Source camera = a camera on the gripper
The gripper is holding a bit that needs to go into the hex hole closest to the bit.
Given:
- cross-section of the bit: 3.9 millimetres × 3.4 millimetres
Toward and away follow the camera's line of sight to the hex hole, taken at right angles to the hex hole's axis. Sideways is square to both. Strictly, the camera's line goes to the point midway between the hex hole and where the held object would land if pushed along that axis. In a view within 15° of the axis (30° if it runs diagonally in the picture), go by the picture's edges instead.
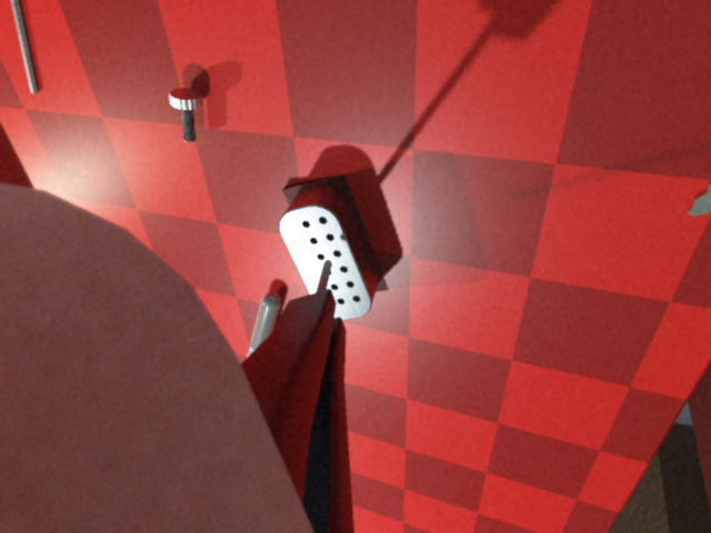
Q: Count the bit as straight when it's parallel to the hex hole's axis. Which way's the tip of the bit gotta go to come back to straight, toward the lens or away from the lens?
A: Toward

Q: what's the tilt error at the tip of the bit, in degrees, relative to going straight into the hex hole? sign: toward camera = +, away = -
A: -20°

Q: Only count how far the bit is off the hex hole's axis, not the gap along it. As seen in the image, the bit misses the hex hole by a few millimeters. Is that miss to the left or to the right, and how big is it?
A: To the left, 2 mm

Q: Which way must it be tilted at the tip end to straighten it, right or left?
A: right

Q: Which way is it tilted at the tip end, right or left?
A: left

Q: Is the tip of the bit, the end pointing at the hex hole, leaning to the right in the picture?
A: No
